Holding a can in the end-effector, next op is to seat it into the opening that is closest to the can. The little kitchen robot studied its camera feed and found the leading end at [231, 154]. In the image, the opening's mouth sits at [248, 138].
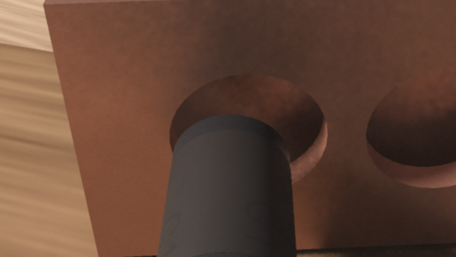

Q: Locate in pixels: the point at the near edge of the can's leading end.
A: [230, 116]

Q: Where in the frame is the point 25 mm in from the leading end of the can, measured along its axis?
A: [227, 247]

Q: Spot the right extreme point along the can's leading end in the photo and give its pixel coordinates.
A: [280, 153]

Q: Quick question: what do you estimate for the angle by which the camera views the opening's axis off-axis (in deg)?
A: 41 degrees

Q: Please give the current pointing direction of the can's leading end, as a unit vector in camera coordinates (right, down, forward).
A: [0.00, -0.52, 0.85]

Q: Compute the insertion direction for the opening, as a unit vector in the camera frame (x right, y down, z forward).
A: [-0.03, -0.52, 0.85]

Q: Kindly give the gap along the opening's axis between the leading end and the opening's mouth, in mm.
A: 1.5 mm

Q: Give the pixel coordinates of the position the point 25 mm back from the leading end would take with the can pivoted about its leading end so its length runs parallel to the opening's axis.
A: [232, 247]

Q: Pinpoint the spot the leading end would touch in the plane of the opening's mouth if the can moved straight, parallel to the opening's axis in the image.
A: [231, 149]

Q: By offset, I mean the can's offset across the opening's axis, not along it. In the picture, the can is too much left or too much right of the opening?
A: Too much left

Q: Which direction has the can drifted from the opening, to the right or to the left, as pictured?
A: It has drifted to the left.

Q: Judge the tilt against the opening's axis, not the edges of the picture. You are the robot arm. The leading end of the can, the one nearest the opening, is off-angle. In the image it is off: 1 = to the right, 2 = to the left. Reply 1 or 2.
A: 1

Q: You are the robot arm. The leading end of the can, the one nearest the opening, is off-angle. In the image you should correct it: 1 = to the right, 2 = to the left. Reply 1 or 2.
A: 2

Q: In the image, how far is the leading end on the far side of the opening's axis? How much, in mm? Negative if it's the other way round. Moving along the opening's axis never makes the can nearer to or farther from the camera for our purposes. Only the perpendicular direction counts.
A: 2.9

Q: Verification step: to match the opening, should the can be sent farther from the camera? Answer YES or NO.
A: NO

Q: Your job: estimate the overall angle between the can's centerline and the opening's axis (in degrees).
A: 2 degrees
